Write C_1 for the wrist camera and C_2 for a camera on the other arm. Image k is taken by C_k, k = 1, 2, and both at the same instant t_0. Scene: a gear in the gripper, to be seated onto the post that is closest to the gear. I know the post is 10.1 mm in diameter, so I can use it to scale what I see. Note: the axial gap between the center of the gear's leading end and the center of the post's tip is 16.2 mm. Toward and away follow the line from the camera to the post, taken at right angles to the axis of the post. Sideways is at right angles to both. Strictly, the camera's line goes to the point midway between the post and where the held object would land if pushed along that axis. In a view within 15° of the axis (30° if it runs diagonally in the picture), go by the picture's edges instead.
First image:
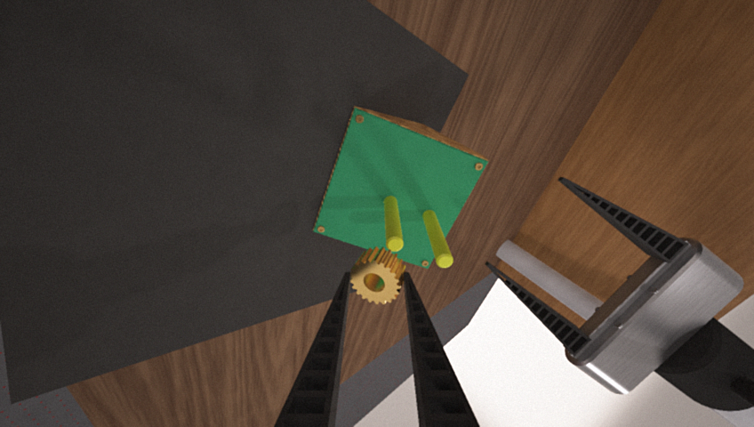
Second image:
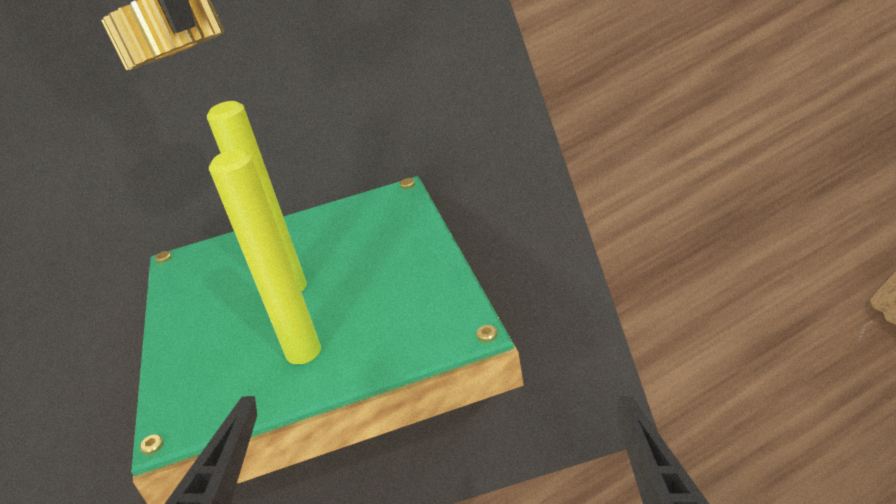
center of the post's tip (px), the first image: (394, 245)
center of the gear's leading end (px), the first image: (382, 268)
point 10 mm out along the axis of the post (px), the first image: (395, 254)
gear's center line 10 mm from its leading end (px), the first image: (375, 279)
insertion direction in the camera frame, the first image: [0.00, -0.44, 0.90]
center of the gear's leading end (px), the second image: (176, 50)
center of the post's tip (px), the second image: (223, 107)
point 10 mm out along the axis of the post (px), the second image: (210, 72)
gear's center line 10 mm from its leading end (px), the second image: (158, 13)
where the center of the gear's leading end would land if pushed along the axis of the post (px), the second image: (198, 107)
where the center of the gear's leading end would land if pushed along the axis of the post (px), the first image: (381, 251)
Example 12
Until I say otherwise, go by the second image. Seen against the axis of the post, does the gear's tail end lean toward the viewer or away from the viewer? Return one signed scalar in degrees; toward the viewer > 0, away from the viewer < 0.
-18
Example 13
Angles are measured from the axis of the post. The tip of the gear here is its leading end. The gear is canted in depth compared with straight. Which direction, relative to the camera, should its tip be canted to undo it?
Away from the camera
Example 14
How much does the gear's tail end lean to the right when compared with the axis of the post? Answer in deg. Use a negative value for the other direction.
-4
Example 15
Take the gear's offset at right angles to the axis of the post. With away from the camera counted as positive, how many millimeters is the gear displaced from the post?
6.2 mm
